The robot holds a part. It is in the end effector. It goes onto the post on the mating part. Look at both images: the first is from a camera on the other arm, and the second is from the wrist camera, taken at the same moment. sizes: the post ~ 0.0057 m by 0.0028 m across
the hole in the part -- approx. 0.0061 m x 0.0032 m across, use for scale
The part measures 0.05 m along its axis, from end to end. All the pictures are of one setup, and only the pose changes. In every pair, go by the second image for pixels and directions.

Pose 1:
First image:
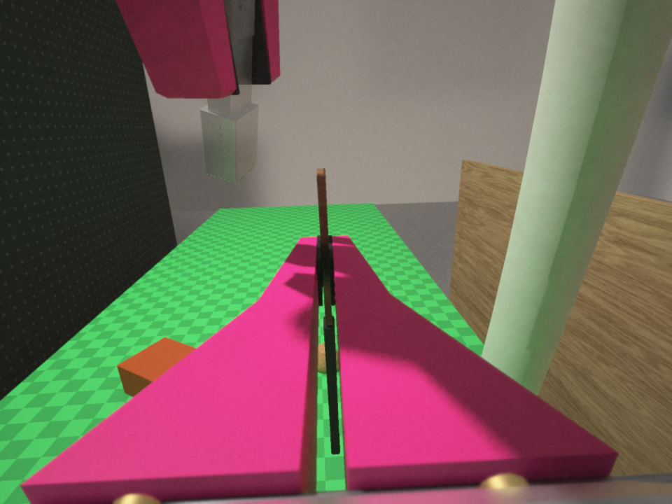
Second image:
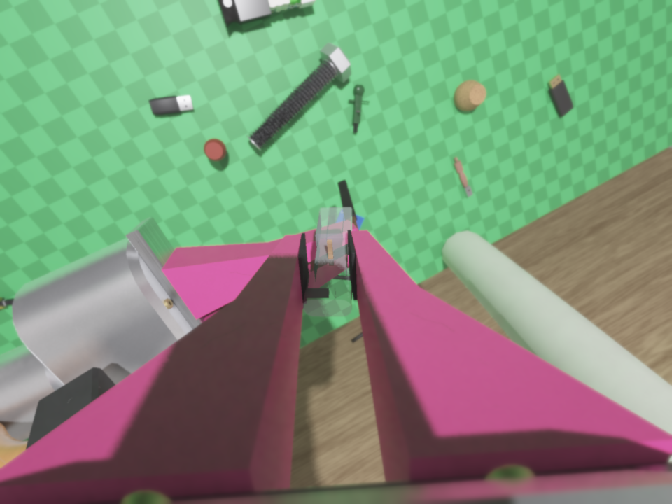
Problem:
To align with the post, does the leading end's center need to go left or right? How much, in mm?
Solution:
7.0 mm right
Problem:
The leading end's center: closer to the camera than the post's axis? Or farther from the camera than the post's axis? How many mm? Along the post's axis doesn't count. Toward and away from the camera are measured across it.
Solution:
25.8 mm closer

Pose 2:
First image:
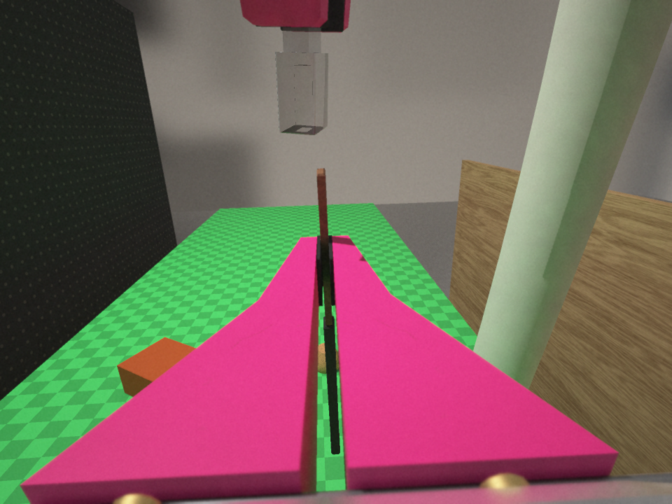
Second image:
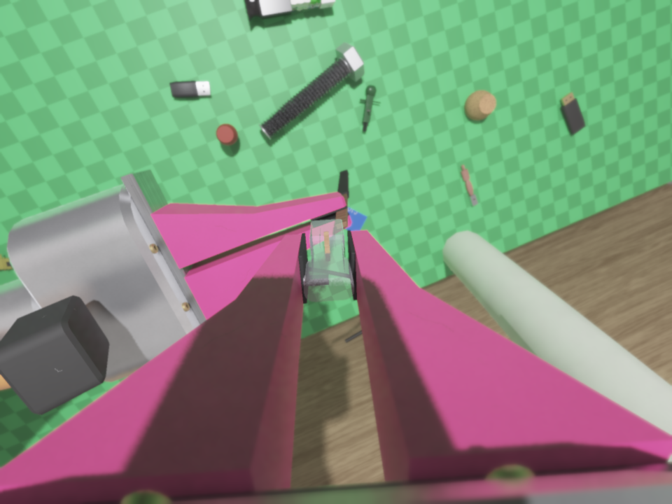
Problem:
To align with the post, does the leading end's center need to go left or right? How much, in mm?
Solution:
6.1 mm right
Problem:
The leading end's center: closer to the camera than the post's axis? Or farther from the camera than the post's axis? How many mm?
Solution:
1.5 mm closer

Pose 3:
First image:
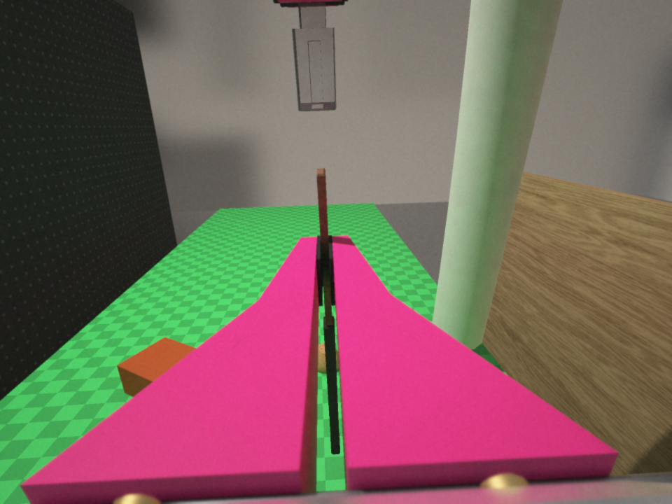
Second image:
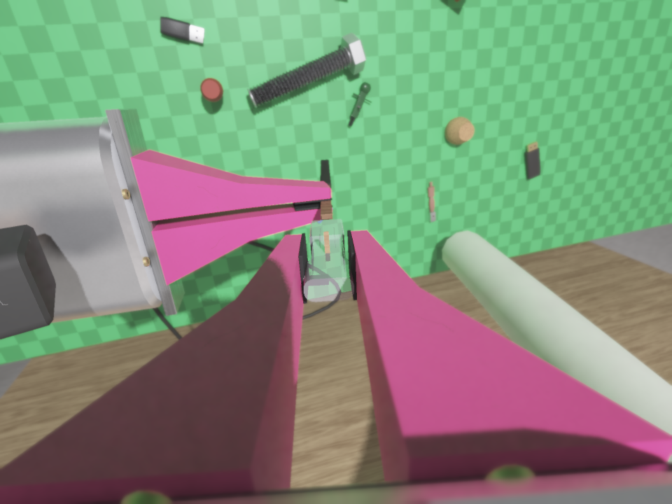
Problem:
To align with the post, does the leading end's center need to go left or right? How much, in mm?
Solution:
0.0 mm
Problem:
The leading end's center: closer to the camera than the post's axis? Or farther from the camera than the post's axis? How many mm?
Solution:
0.0 mm

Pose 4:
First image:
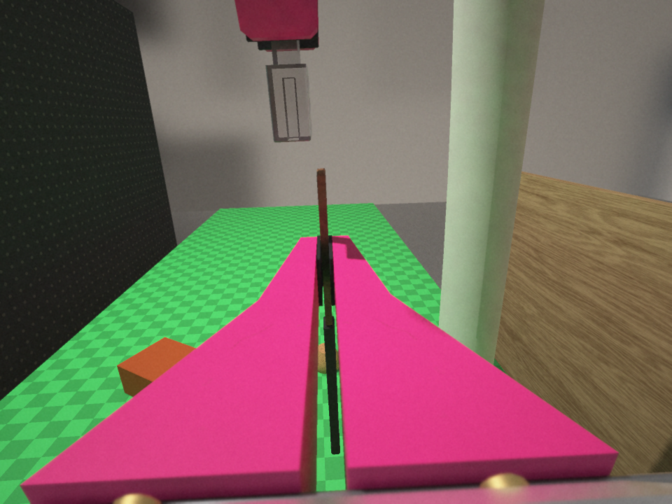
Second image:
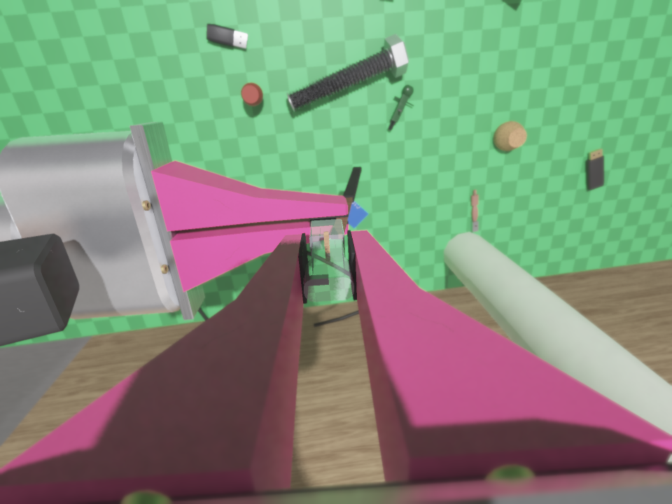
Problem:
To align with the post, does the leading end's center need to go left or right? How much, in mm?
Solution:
4.9 mm right
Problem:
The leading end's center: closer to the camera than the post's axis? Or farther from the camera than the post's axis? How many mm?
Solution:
5.8 mm closer
